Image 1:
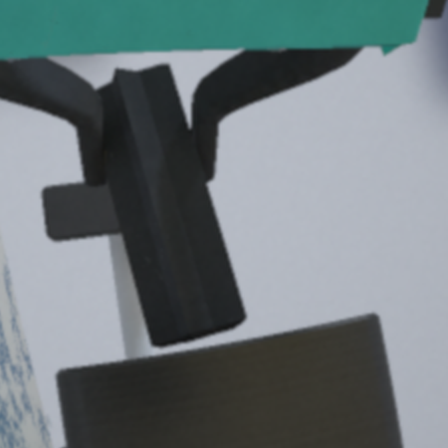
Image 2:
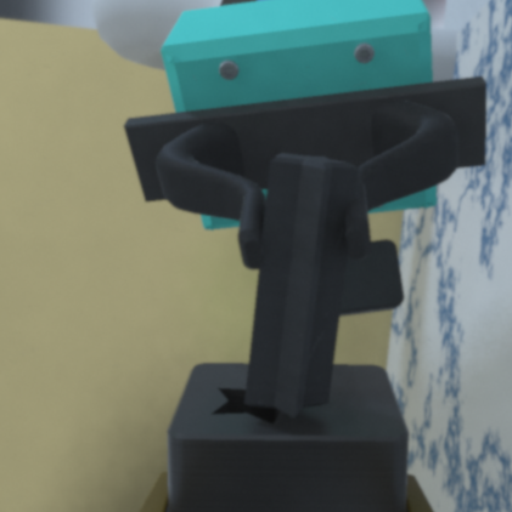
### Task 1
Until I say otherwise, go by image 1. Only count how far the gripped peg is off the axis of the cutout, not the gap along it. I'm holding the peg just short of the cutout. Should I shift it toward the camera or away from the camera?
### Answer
I should shift it toward the camera.
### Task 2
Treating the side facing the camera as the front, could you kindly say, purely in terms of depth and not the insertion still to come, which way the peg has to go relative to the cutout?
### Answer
Toward the front
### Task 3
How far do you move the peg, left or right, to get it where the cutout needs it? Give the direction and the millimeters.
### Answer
7 mm right
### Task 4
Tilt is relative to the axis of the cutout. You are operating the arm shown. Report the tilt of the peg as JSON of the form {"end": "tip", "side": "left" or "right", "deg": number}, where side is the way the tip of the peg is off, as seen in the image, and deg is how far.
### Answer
{"end": "tip", "side": "right", "deg": 6}
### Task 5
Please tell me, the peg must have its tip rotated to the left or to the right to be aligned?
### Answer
To the left.
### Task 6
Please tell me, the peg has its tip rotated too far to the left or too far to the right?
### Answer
Too far to the right.
